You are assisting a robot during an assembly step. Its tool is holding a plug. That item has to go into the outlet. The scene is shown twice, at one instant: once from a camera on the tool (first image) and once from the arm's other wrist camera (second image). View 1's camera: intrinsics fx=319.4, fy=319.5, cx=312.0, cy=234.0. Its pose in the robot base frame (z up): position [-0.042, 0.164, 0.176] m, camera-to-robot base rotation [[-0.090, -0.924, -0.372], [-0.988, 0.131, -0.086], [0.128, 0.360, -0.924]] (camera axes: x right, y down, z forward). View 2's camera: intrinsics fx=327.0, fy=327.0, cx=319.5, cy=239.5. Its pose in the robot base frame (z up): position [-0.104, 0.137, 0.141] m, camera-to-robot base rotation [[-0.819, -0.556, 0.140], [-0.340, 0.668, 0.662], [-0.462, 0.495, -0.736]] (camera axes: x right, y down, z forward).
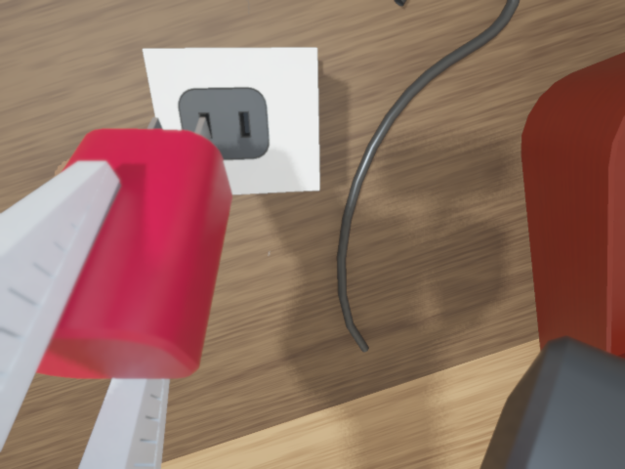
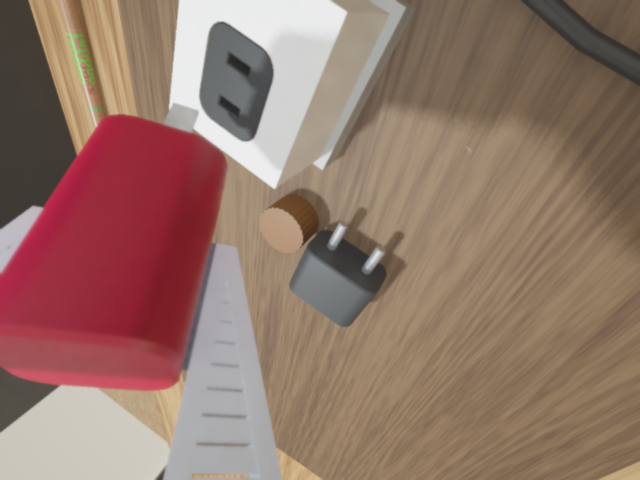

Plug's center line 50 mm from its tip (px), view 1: (120, 288)
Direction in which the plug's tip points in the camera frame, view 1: [0.00, -0.81, 0.58]
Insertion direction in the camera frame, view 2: [0.46, -0.49, 0.74]
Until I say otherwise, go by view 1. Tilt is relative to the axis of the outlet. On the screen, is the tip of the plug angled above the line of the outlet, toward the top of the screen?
Yes
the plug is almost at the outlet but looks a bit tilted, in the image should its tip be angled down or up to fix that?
its tip should be angled down.
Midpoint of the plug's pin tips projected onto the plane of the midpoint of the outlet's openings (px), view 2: (224, 115)
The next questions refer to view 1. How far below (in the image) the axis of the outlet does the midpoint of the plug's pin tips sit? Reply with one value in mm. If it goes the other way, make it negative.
-0.4
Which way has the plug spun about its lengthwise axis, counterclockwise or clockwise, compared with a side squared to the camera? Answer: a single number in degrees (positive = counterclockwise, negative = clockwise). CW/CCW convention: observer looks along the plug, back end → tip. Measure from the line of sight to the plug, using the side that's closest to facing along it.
+33
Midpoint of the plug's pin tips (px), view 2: (185, 127)
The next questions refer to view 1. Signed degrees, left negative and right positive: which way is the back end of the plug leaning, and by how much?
-6°
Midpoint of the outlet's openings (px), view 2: (233, 86)
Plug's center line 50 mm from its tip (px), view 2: (119, 293)
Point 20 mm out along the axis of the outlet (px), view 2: (179, 99)
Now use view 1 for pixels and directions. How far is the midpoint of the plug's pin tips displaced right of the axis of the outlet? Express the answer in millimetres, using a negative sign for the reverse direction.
-9.6
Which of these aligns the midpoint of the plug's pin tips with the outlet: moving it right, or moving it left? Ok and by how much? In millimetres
Right, 9.6 mm
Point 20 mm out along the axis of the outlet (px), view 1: (216, 128)
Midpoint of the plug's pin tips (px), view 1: (183, 126)
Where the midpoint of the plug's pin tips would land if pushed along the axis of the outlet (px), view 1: (195, 124)
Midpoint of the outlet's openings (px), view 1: (225, 125)
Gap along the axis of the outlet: 16.0 mm
